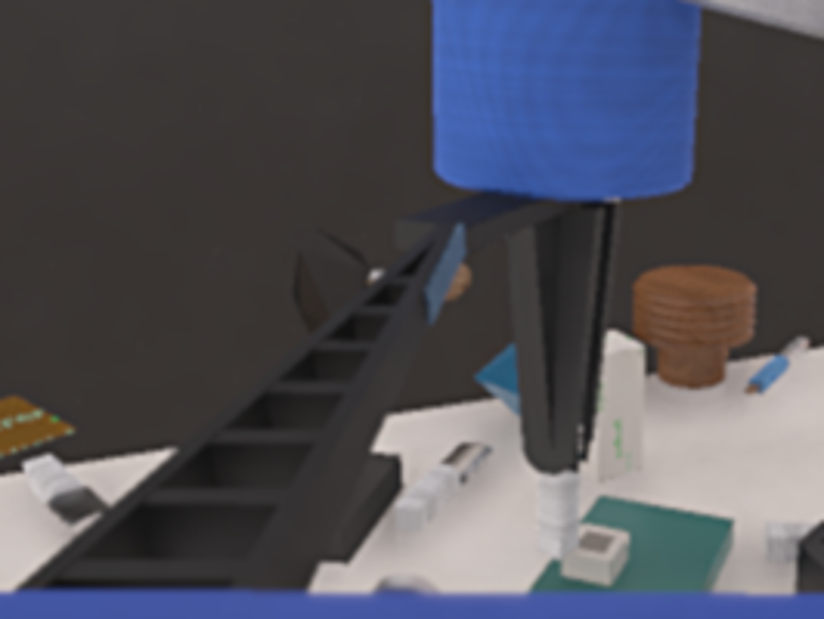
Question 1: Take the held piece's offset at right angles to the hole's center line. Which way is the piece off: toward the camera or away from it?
Toward the camera, 5.2 mm.
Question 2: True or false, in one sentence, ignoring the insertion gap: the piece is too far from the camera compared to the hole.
False, it is not too far from the camera.
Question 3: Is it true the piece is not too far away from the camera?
Yes
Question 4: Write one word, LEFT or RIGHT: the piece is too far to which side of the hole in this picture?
LEFT
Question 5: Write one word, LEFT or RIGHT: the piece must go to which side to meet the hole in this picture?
RIGHT
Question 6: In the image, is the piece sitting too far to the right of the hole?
No
